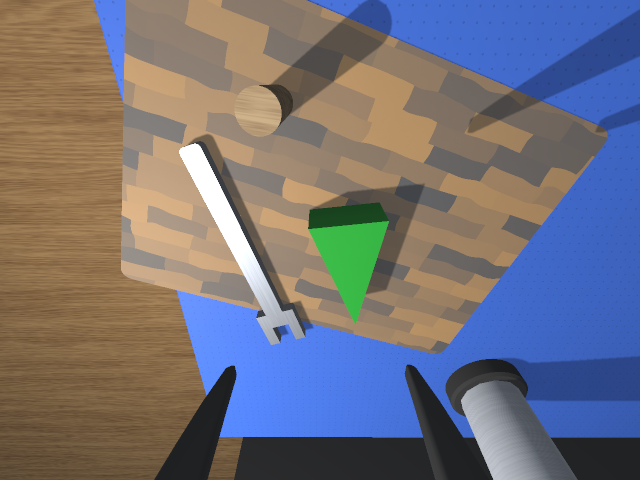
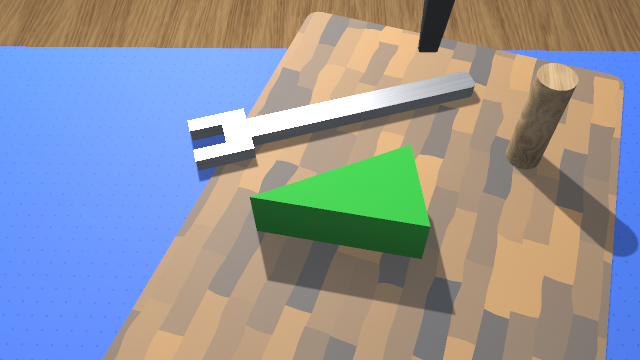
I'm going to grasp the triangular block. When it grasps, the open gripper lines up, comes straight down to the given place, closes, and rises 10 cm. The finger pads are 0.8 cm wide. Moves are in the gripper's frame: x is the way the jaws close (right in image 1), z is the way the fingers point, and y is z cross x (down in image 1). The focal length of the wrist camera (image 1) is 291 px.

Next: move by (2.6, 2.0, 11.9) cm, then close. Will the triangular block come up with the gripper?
Yes.

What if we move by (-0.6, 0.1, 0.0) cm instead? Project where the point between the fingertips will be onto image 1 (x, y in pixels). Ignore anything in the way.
(307, 372)

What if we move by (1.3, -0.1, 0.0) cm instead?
(351, 368)

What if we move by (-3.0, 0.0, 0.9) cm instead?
(254, 352)

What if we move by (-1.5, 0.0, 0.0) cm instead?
(285, 370)
